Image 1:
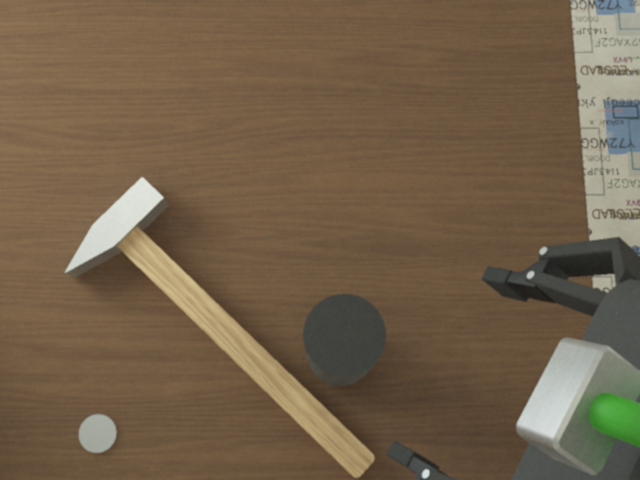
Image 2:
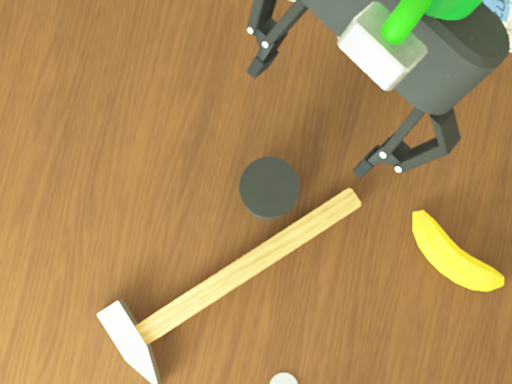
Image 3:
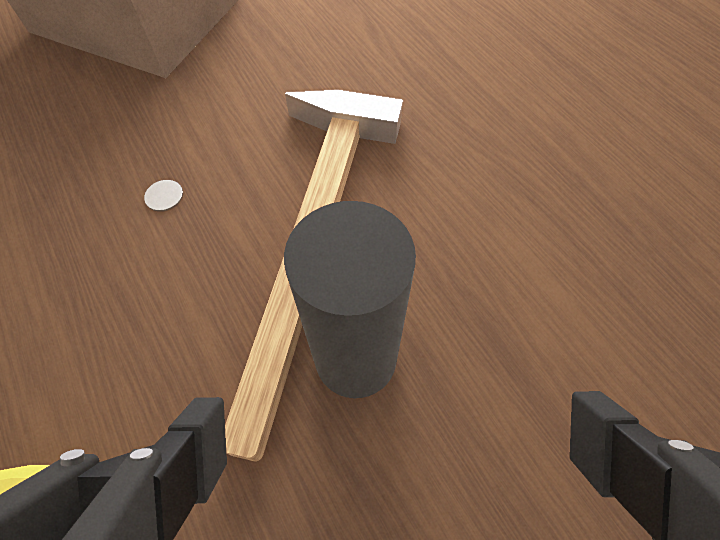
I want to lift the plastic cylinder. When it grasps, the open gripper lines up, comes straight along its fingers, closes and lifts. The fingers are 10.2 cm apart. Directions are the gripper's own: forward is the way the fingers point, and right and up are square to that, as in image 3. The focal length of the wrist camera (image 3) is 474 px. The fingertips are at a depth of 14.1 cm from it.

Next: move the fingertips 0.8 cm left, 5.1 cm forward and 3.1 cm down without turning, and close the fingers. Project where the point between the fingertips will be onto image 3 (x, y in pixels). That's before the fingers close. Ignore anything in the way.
[368, 444]

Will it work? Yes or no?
No

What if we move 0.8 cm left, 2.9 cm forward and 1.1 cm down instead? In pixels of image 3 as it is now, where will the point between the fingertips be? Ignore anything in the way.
[369, 420]

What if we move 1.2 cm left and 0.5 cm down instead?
[358, 445]

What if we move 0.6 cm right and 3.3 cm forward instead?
[406, 387]

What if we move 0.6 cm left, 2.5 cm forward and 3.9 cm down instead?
[376, 500]
